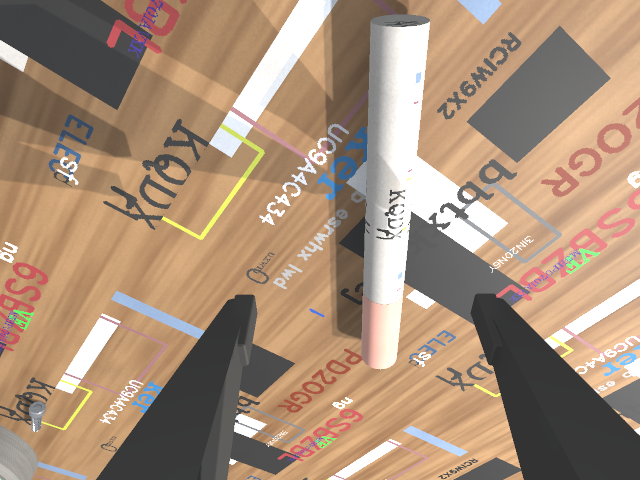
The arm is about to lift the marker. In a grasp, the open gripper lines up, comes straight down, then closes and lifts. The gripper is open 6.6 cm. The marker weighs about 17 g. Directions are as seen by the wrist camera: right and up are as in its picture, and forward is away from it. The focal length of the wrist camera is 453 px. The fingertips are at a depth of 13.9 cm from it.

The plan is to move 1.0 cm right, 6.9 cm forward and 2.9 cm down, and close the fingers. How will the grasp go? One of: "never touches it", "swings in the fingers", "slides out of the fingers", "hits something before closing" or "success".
success
